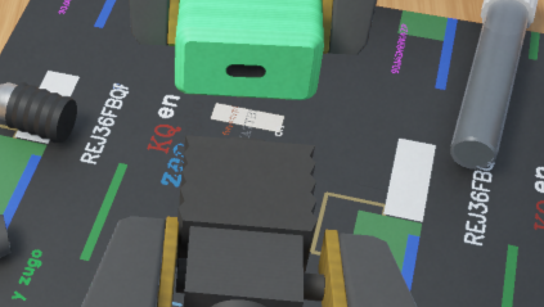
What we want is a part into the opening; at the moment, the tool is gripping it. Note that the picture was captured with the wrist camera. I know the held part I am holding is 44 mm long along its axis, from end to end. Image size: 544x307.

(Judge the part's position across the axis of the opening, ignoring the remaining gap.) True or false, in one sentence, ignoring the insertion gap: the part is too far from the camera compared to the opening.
False, it is not too far from the camera.
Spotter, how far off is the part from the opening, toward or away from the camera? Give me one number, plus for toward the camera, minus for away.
+3.9 mm
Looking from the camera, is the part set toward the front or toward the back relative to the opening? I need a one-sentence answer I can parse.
It is set toward the front.
